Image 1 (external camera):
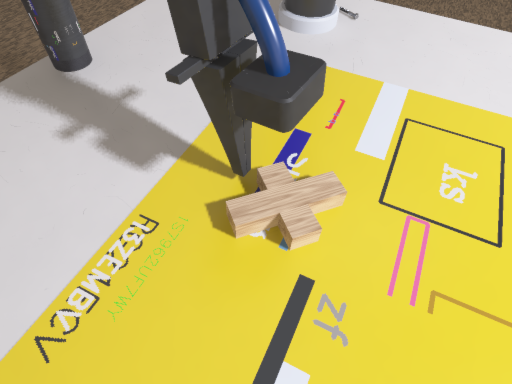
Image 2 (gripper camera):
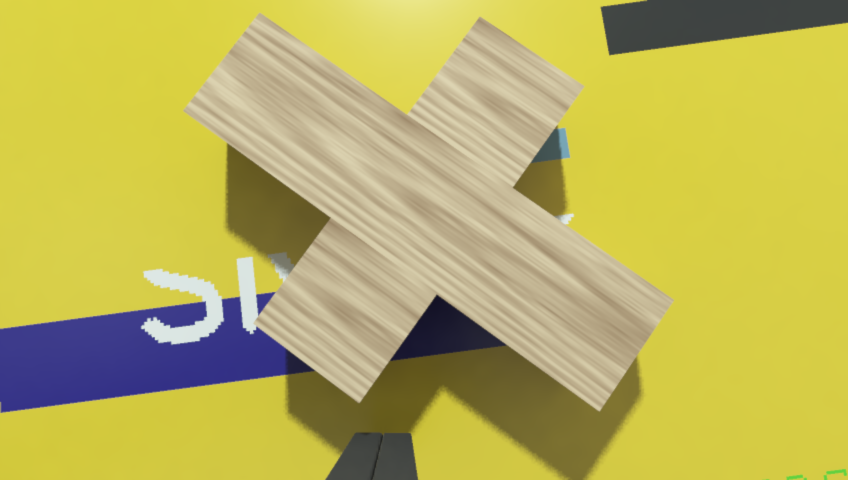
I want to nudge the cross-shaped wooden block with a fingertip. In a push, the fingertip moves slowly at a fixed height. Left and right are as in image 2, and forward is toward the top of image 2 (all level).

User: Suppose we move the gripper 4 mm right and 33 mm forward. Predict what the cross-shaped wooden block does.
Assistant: It slides, and turns clockwise by about 5° (seen from above).

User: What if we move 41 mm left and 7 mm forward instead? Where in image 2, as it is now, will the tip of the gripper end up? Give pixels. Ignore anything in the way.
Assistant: (193, 418)
